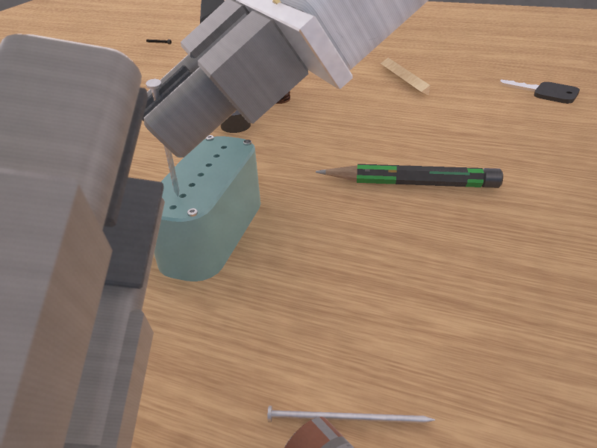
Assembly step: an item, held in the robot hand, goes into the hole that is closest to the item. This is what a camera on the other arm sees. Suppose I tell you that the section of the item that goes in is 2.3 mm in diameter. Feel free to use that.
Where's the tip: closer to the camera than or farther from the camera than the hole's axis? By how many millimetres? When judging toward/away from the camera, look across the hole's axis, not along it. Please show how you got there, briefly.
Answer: Tip at (177, 196), hole at (182, 195)
Gap along the axis ≈ 0.2 mm
Pushed straight in, it lands at (178, 196)
Its miss has a component of 0.2 px closer to the camera
Scale that way ≈ 1.29 px/mm
Offset = 0.2 / 1.29 = 0.2 mm
Answer: 0.2 mm closer

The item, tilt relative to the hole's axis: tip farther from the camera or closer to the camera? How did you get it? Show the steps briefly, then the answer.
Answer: If it were straight, the item would be seen about 57° from end-on
It's seen about 48° from end-on
Its tail end leans 57 - 48 = 9° closer to the camera, so its tip points farther from the camera
Answer: farther

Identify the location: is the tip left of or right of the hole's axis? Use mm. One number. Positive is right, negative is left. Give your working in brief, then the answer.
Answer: Tip at (177, 196), hole at (182, 195)
Gap along the axis ≈ 0.2 mm
Pushed straight in, it lands at (178, 196)
Its miss has a component of 4.9 px left
Scale that way ≈ 2.44 px/mm
Offset = 4.9 / 2.44 = 2.0 mm
Answer: -2.0

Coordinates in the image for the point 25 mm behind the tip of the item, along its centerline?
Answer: (167, 148)

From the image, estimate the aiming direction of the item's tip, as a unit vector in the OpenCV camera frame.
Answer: [-0.02, 0.69, 0.72]

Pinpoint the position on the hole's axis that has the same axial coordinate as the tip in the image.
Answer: (182, 195)
